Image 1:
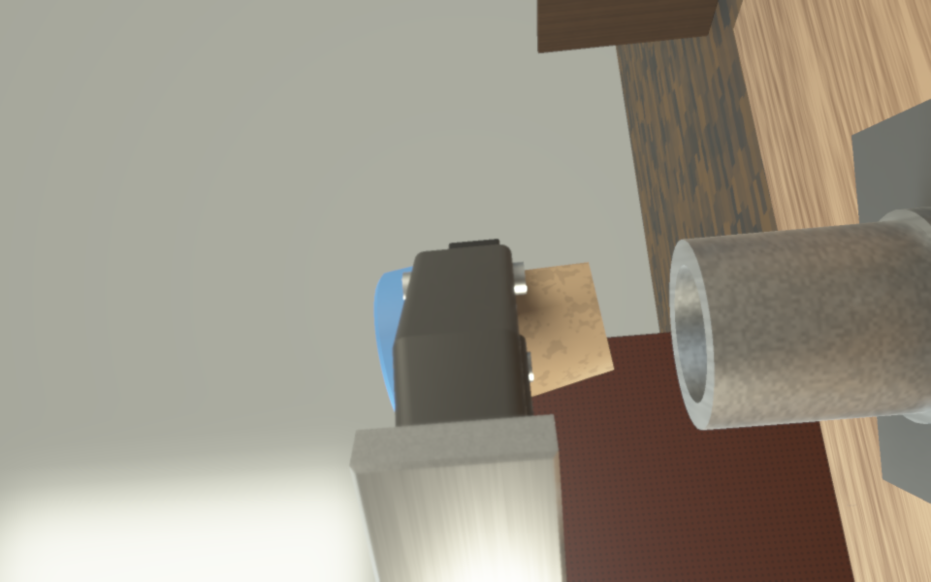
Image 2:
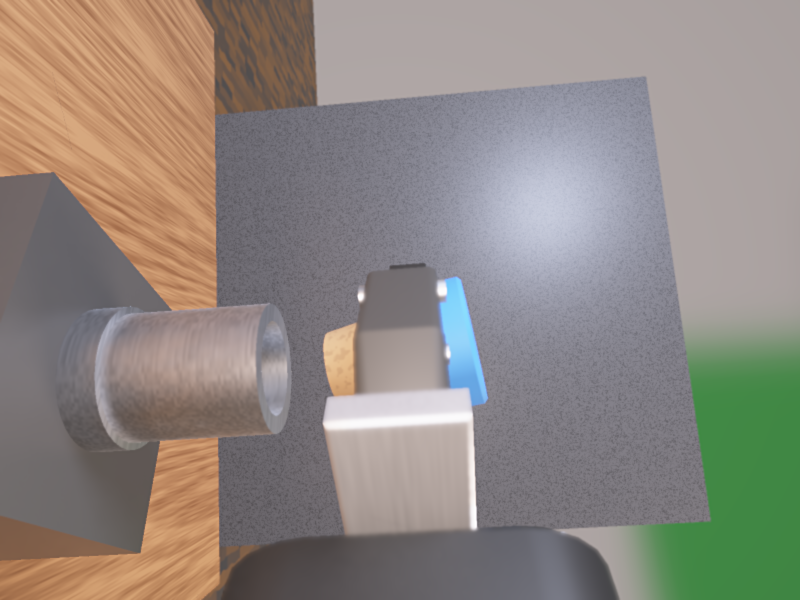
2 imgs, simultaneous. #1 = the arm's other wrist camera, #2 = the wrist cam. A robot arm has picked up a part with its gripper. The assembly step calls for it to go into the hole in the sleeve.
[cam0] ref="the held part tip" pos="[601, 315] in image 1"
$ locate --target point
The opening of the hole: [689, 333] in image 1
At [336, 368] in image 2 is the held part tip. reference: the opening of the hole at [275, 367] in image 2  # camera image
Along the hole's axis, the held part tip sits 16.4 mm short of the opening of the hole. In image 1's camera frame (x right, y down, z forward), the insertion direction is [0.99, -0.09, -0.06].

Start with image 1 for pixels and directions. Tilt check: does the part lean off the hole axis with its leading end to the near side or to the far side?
near side

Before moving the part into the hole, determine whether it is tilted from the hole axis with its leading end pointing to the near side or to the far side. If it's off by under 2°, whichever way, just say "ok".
near side

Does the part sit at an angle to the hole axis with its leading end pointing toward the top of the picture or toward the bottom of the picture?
up
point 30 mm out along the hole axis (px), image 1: [533, 346]
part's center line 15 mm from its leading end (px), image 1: [526, 332]
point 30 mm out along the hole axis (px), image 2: [380, 360]
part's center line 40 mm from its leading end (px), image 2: [471, 339]
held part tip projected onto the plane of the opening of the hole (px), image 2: [280, 372]
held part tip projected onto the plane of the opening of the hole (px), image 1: [686, 308]

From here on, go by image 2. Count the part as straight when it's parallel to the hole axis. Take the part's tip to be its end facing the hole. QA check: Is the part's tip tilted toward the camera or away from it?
The tip is tilted 5° away from the camera.

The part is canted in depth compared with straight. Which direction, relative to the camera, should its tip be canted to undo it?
Toward the camera

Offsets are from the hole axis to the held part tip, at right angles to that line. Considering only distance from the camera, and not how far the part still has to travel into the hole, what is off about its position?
It is too far from the camera

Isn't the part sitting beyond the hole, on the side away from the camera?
Yes
